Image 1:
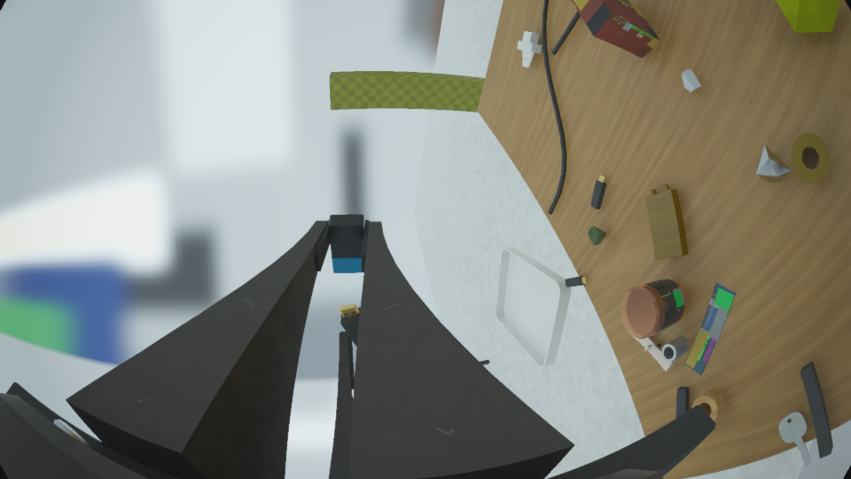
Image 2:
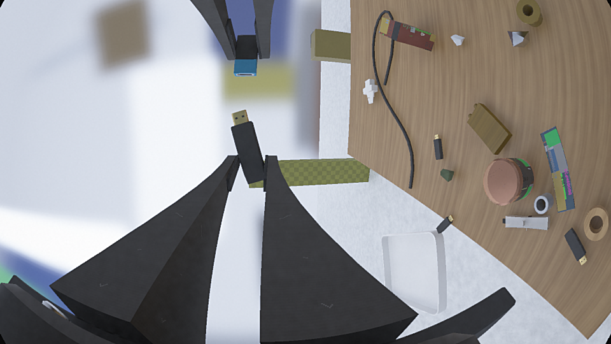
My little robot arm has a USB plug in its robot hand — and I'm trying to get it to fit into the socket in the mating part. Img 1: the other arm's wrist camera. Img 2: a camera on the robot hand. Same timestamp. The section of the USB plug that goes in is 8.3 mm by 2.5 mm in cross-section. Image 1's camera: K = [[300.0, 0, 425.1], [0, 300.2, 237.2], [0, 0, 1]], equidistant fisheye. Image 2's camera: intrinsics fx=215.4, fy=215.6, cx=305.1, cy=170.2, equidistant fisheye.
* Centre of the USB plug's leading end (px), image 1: [346, 306]
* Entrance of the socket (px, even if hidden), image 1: [348, 267]
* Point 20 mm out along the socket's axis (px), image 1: [350, 298]
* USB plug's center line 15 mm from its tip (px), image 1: [357, 324]
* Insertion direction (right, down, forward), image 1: [0.13, -0.76, -0.63]
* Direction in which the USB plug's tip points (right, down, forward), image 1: [-0.15, -0.73, -0.66]
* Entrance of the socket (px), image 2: [245, 74]
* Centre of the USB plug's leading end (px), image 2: [238, 111]
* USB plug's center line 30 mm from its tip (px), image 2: [253, 166]
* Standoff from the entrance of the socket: 21.4 mm
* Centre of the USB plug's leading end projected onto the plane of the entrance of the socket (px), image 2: [240, 72]
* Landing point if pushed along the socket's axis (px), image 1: [343, 274]
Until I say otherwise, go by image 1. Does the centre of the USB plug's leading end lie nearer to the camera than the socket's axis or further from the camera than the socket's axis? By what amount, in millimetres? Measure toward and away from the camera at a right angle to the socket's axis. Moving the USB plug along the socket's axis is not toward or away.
Nearer, 3.6 mm
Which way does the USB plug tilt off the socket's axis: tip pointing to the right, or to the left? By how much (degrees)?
Left, 16°
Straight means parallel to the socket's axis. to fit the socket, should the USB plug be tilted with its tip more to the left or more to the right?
right
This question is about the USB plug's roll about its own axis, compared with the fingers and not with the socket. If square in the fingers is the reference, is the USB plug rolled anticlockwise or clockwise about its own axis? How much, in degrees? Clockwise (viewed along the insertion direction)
0°
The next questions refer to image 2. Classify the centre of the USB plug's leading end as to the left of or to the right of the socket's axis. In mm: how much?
Left, 2.5 mm
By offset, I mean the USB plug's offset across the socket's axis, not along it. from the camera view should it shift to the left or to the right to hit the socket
to the right
